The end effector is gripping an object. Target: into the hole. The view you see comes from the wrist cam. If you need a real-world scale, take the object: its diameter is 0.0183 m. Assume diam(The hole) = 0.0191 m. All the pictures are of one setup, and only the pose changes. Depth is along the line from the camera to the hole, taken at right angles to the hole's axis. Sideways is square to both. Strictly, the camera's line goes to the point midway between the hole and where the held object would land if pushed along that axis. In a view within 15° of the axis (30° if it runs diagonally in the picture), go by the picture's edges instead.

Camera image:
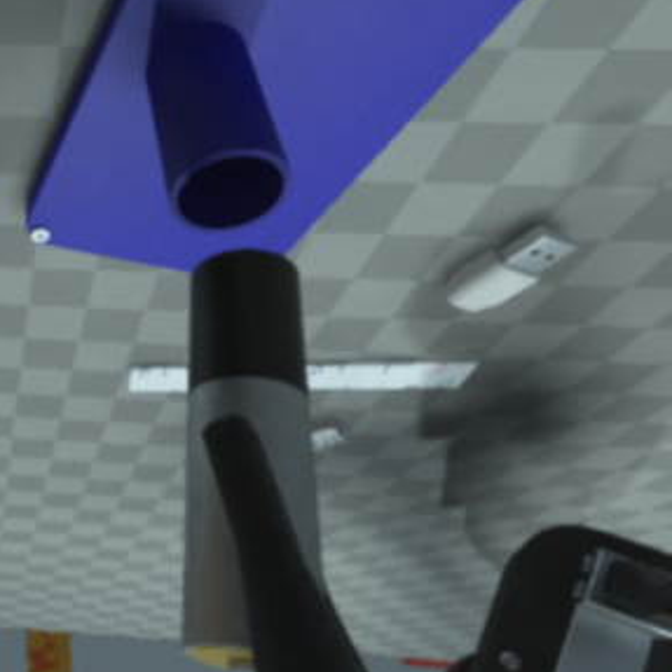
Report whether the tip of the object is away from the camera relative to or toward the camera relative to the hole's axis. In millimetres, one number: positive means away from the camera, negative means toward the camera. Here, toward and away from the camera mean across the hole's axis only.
5.7
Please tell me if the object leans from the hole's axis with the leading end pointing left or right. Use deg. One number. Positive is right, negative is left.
9
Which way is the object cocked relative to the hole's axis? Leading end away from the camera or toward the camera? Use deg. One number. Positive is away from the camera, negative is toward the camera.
-1

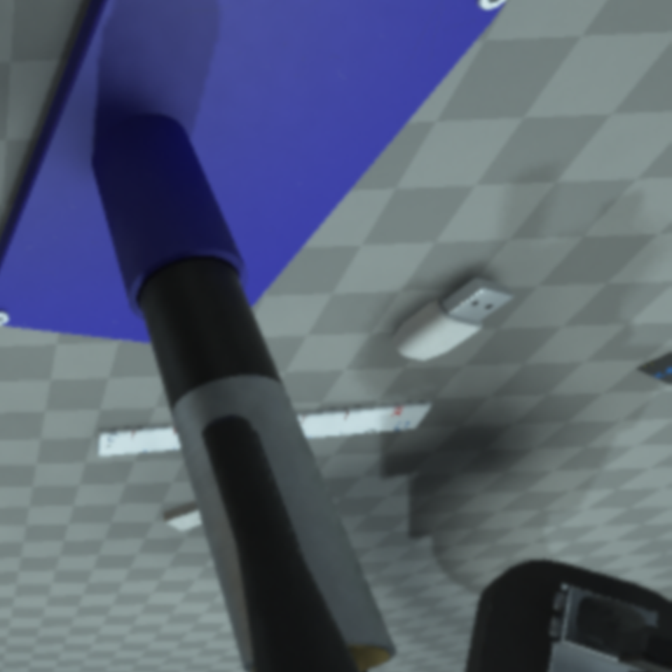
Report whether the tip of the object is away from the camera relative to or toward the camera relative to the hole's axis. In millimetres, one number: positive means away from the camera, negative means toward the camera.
0.0
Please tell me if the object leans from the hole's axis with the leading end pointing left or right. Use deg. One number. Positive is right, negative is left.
0
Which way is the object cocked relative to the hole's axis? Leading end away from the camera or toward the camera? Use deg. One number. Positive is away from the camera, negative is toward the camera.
0

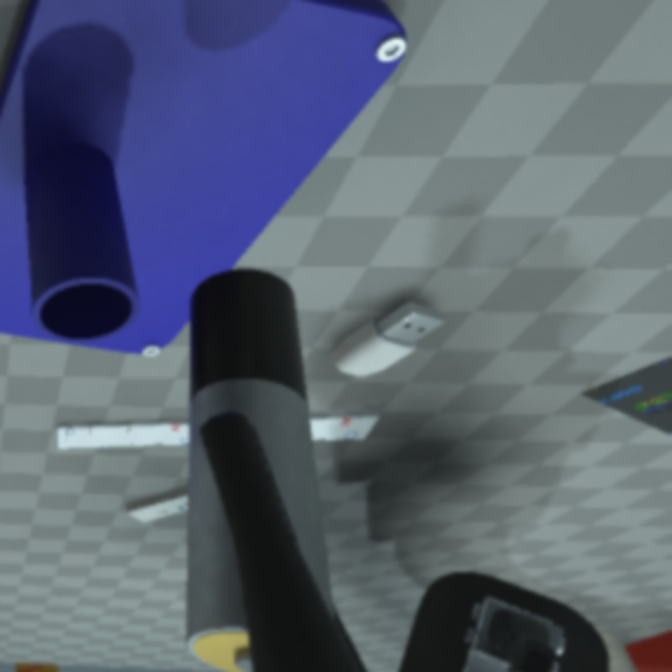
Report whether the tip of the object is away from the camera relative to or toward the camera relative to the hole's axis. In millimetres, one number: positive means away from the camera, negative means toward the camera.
-0.5
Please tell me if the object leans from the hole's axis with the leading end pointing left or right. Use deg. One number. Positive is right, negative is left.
10
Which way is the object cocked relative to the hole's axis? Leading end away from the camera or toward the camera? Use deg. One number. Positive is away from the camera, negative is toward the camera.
7

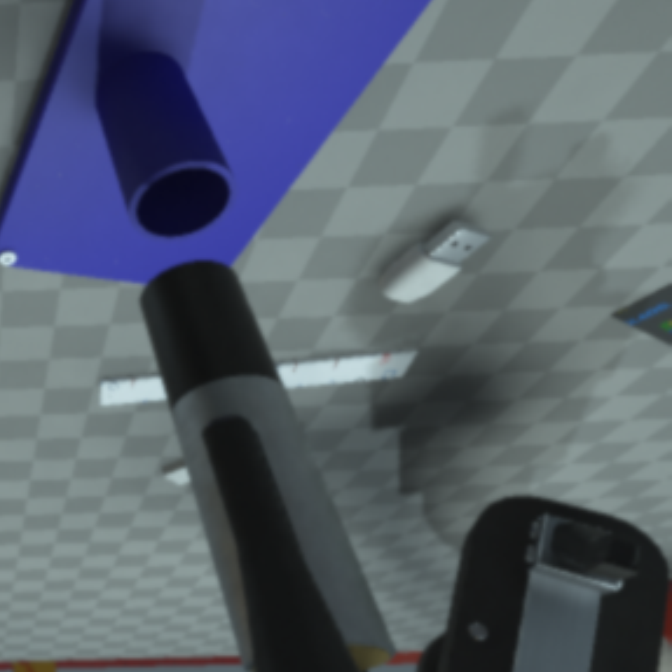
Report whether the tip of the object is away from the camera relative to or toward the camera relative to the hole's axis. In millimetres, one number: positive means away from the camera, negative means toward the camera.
0.0
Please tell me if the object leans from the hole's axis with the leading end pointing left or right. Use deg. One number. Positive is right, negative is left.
0
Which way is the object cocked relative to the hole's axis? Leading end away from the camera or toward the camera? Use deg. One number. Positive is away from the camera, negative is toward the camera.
0

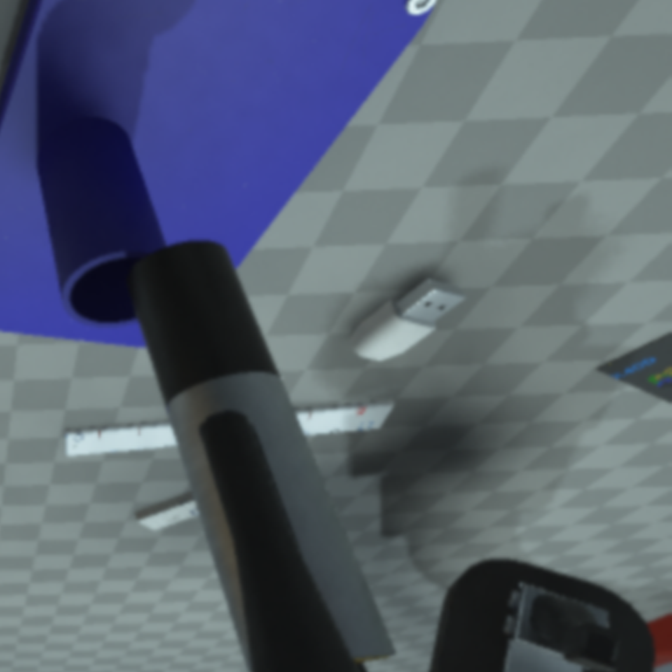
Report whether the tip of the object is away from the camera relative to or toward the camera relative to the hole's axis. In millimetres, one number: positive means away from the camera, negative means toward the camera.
-4.4
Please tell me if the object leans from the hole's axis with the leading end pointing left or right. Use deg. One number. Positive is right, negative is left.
-1
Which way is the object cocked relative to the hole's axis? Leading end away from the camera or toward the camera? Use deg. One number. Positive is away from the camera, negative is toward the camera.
-10

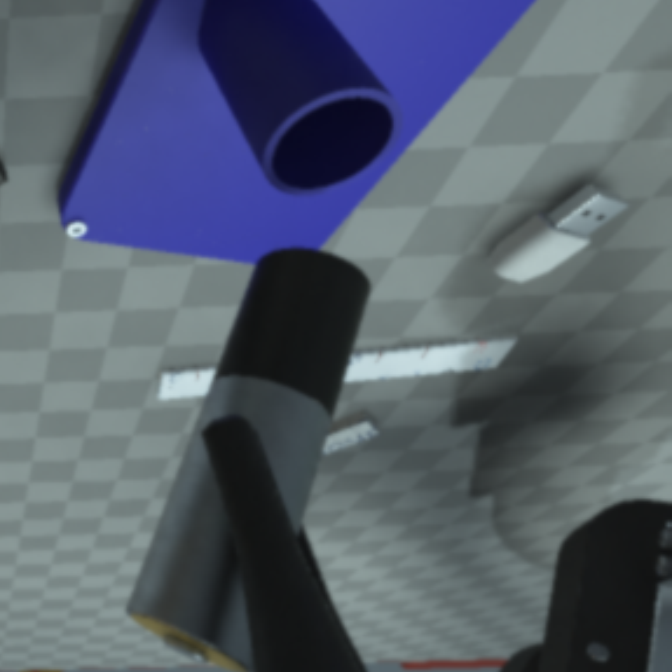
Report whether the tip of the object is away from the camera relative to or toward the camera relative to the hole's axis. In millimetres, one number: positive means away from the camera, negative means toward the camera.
10.9
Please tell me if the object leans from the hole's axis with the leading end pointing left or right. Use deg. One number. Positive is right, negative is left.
32

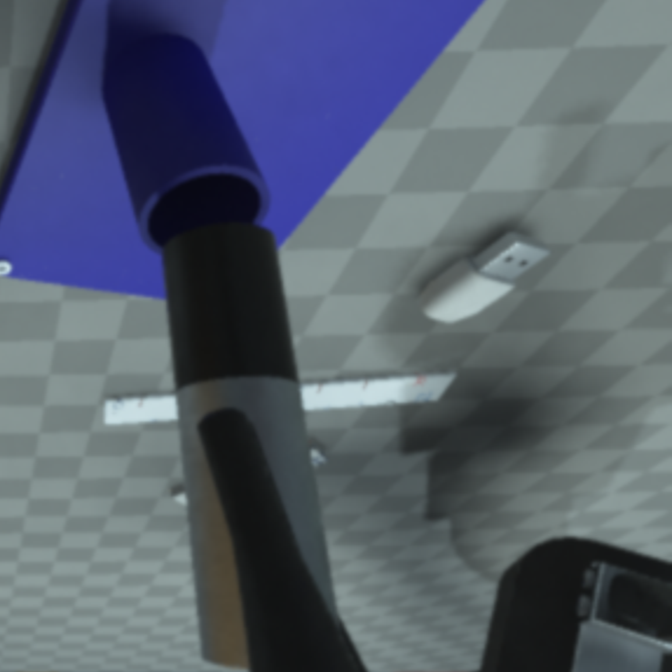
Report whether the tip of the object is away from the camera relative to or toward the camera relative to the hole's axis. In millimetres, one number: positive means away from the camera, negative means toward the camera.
2.6
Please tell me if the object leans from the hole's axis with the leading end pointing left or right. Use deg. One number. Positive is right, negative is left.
11
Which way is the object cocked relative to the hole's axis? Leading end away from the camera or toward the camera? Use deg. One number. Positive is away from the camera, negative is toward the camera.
-16

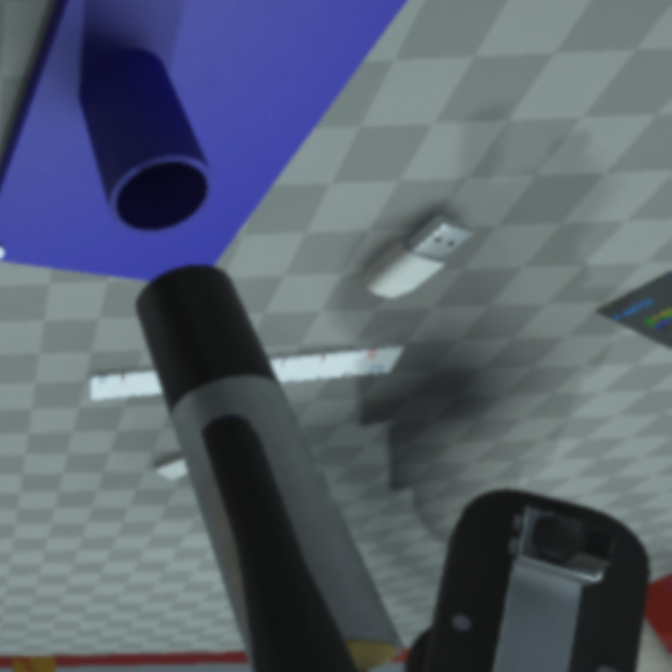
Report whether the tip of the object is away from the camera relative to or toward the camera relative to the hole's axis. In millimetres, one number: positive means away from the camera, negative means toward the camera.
1.8
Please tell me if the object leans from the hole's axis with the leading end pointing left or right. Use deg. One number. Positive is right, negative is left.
-2
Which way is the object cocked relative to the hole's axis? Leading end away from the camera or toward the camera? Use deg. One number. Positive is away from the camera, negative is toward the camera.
1
